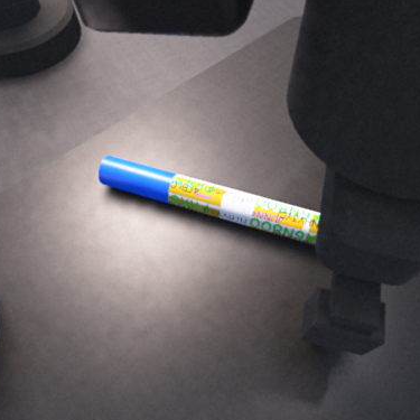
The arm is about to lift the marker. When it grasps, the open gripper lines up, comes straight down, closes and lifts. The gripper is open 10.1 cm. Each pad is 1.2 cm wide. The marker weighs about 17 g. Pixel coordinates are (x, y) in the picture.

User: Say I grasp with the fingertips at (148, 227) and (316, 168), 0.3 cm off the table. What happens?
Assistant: It's held firmly, and lifts cleanly.
